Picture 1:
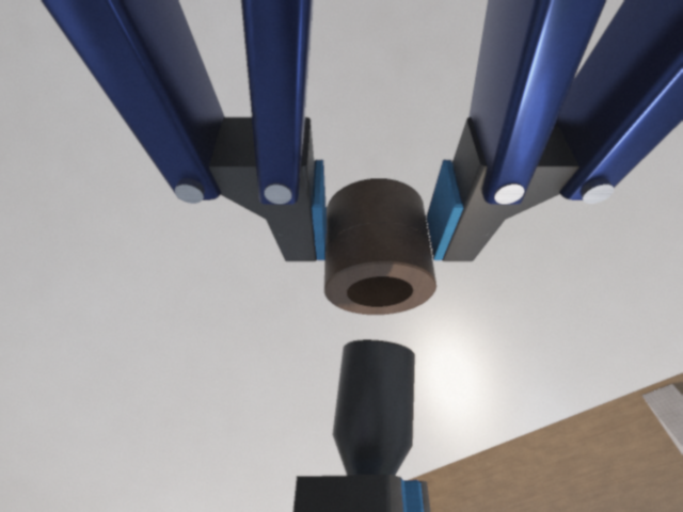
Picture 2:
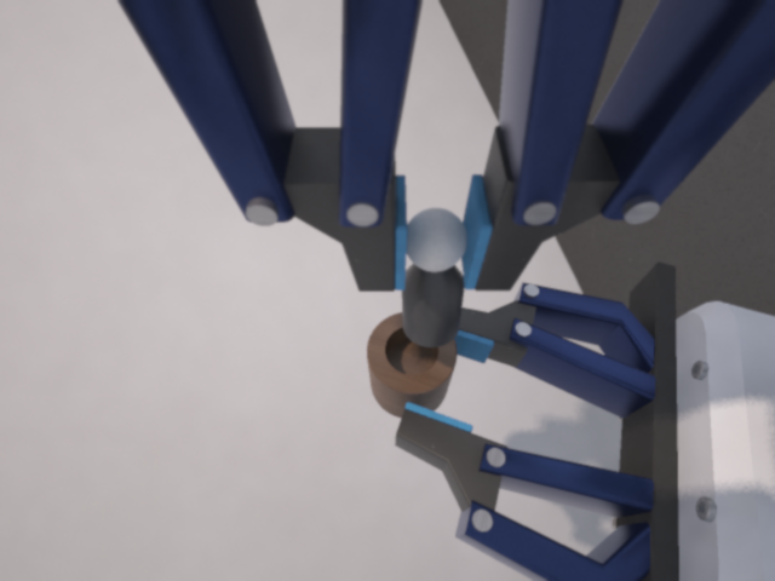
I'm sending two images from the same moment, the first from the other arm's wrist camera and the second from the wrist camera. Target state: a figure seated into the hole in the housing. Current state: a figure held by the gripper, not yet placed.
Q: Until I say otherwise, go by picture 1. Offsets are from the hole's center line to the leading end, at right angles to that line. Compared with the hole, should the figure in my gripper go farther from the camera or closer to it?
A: It should go farther from the camera.

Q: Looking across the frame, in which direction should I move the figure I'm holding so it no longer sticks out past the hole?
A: To the right.

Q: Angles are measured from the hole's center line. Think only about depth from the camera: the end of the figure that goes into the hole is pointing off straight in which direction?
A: Toward the camera

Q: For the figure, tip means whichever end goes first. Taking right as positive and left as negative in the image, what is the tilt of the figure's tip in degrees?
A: 8°
